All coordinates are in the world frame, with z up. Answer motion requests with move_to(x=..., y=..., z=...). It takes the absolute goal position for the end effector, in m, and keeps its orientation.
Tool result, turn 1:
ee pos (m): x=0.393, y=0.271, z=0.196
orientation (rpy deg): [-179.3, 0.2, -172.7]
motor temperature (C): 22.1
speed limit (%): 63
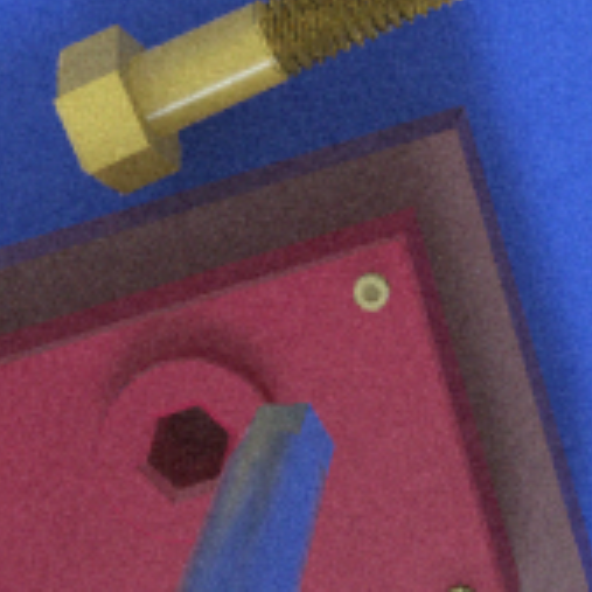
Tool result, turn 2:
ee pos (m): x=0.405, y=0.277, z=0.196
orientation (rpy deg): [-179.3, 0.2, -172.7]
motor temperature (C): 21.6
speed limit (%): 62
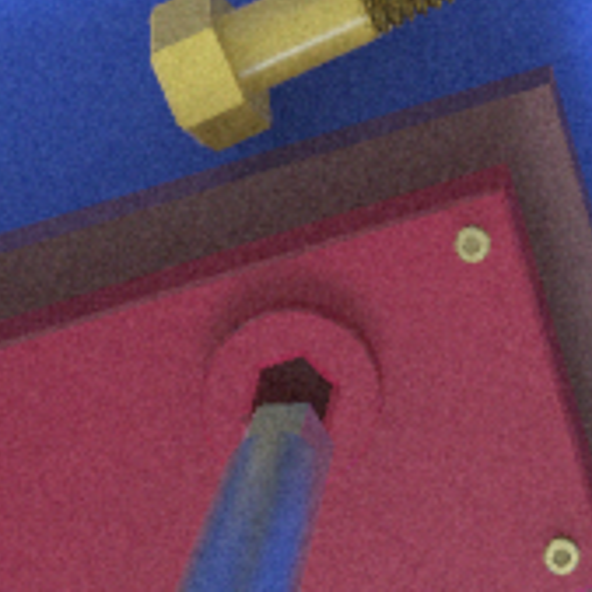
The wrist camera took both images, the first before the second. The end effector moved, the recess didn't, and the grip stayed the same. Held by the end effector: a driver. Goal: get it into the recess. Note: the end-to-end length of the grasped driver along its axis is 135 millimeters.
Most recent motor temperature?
21.6 C
